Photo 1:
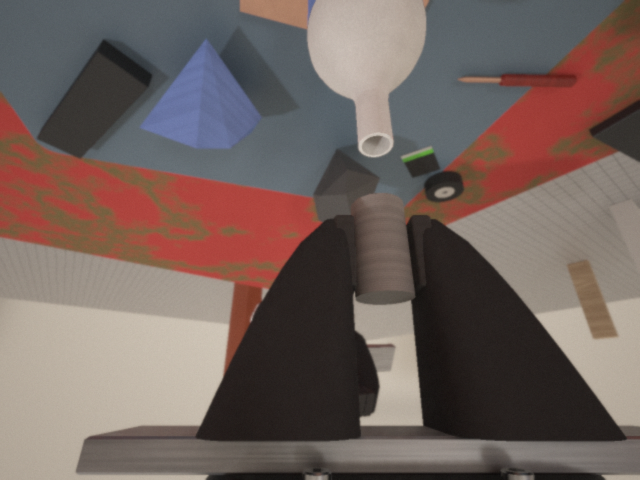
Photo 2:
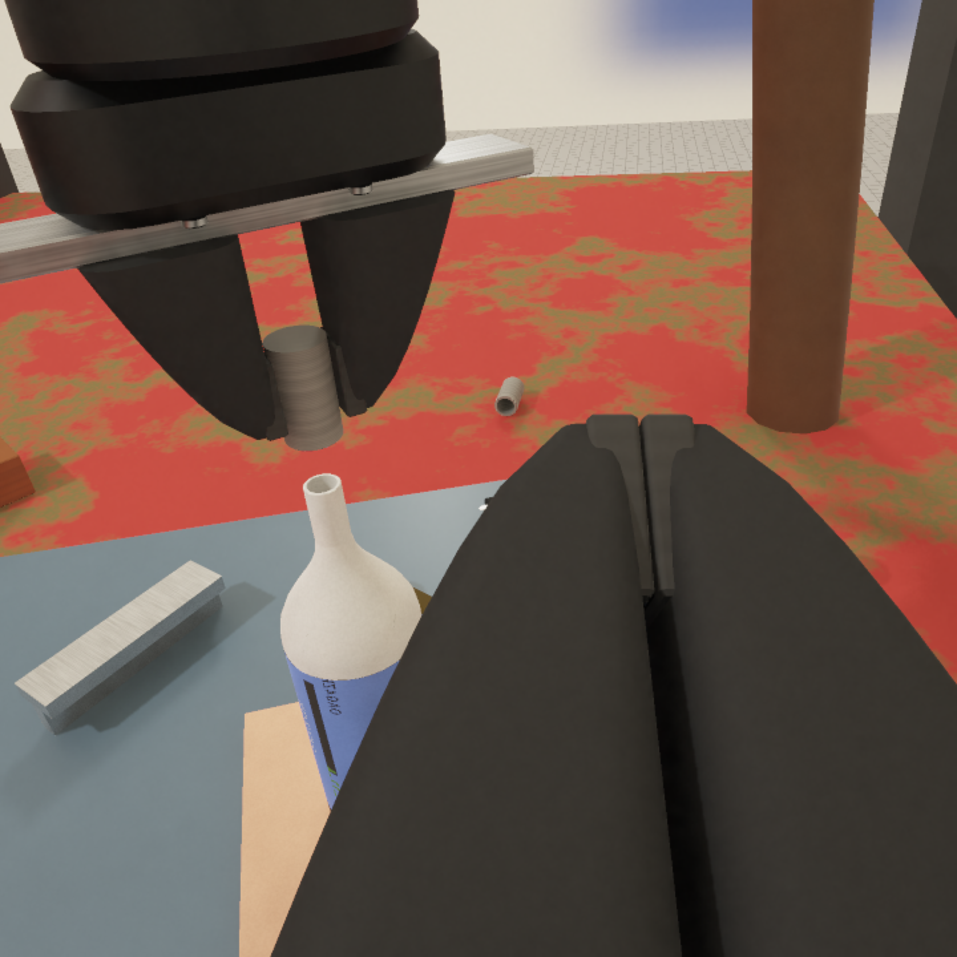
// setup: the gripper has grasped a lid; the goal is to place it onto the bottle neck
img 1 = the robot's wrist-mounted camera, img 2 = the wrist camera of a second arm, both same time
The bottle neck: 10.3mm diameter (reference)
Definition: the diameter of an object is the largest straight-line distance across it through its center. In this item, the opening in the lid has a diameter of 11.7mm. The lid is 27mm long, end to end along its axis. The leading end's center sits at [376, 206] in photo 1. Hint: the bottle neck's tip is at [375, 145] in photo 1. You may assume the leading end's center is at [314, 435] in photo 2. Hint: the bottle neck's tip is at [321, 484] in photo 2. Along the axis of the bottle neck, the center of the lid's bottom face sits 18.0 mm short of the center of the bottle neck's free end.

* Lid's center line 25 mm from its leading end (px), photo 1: [384, 290]
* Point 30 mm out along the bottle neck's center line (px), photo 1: [384, 235]
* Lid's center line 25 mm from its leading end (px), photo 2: [296, 346]
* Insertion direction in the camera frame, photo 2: [0.07, 0.83, 0.56]
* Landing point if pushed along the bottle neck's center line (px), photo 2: [326, 493]
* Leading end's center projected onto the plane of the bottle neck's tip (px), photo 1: [372, 157]
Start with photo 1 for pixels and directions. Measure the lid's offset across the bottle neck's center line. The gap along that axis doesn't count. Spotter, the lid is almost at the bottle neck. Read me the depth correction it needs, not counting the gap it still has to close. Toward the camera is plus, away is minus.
+5 mm
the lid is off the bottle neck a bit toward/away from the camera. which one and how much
away, 5 mm
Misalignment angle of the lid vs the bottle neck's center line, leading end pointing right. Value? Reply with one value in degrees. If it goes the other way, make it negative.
0
